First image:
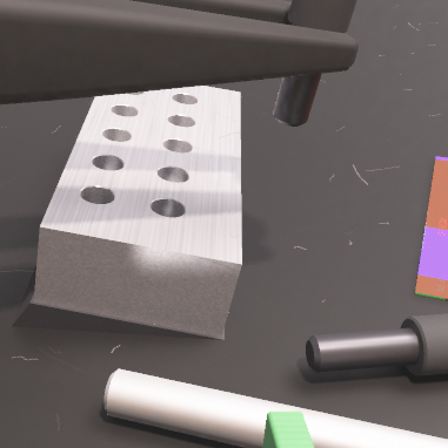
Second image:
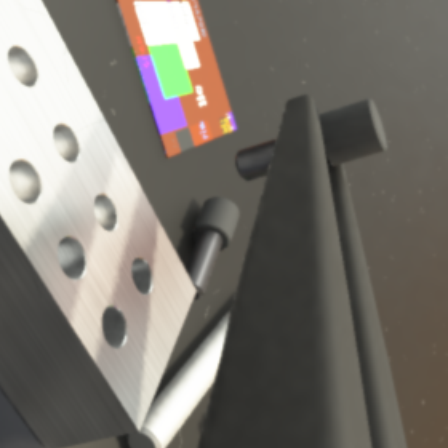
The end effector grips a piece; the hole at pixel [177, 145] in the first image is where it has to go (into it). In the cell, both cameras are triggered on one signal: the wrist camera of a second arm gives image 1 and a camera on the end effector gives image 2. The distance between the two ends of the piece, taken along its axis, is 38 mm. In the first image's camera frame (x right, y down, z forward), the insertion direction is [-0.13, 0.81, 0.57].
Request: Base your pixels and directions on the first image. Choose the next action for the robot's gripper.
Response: Shift the piece 27.3 mm left and 24.9 mm to the far side. Then slide it straight in.
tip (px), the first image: (288, 120)
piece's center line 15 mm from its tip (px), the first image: (306, 62)
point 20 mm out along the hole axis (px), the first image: (190, 81)
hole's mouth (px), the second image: (67, 142)
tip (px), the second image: (240, 166)
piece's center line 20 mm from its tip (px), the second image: (311, 144)
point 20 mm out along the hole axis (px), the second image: (147, 115)
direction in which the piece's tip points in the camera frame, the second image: [-0.93, 0.28, 0.22]
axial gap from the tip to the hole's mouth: 24.8 mm
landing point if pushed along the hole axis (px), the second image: (156, 192)
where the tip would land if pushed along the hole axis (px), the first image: (264, 206)
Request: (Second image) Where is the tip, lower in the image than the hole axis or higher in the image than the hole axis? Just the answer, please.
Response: lower
